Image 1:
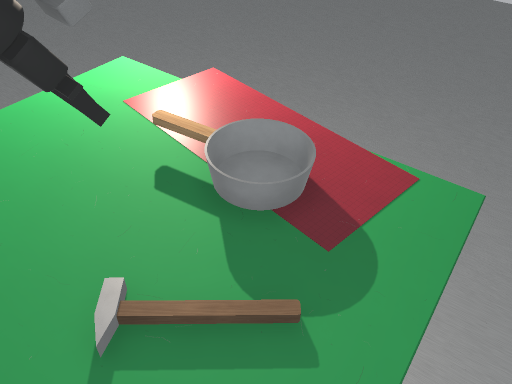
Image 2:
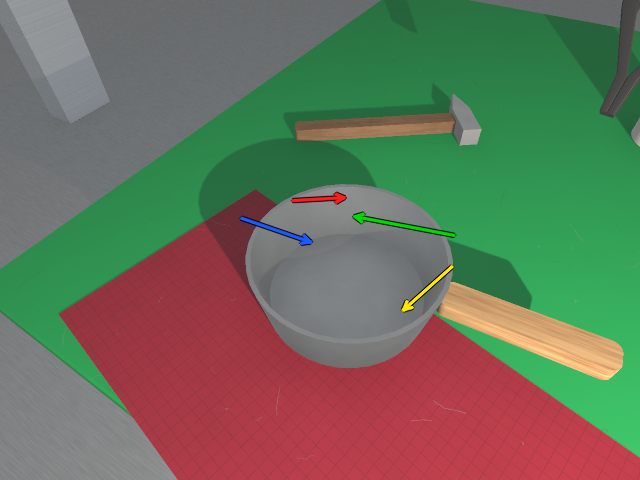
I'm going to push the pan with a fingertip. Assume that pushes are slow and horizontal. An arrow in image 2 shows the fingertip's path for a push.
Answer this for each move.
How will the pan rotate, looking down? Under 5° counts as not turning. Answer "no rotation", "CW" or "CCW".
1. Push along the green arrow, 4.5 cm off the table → CCW
